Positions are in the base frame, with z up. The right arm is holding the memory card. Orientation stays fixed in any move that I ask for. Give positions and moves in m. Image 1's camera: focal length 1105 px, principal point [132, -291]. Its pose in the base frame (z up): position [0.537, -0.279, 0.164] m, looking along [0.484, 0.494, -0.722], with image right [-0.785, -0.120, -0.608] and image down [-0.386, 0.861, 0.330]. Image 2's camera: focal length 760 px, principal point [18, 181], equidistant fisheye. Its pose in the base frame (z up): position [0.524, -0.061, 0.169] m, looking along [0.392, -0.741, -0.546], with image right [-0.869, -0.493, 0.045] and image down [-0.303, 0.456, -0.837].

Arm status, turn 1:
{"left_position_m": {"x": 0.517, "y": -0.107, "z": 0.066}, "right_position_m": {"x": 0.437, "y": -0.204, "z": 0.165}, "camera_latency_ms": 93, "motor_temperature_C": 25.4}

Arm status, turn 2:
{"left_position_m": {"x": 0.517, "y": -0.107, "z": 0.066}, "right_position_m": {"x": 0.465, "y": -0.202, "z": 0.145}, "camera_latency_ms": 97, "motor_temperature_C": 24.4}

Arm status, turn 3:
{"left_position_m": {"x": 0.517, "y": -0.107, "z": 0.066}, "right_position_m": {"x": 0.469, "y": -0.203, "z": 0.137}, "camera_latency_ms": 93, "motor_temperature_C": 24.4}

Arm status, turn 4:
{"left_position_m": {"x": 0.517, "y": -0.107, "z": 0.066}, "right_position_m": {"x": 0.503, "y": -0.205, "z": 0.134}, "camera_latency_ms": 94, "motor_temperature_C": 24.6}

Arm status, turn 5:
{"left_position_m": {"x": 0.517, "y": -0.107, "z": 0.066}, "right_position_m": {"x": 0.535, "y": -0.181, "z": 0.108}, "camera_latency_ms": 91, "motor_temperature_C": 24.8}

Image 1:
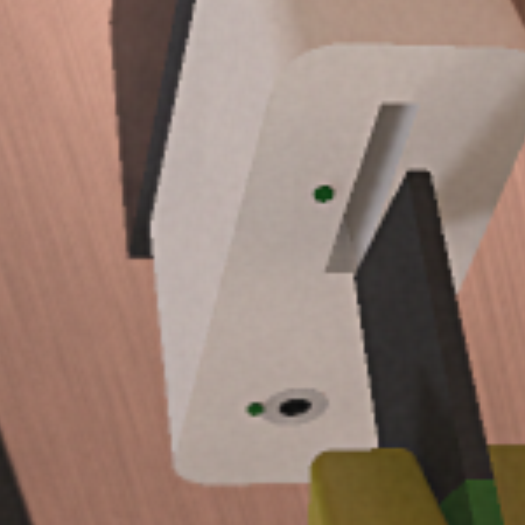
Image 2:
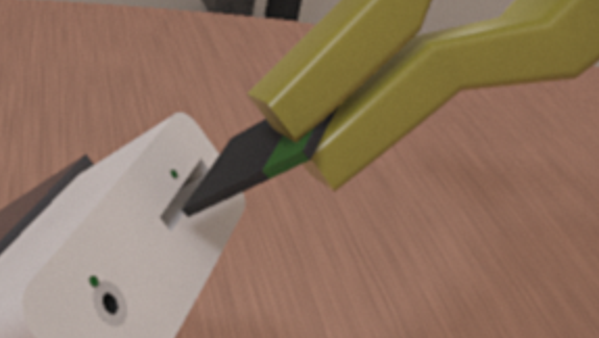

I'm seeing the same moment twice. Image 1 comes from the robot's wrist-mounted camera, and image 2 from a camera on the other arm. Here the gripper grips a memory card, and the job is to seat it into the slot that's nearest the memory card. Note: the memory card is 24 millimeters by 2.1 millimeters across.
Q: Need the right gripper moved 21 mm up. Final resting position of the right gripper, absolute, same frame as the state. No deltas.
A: {"x": 0.535, "y": -0.181, "z": 0.129}

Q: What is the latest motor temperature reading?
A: 24.8 C
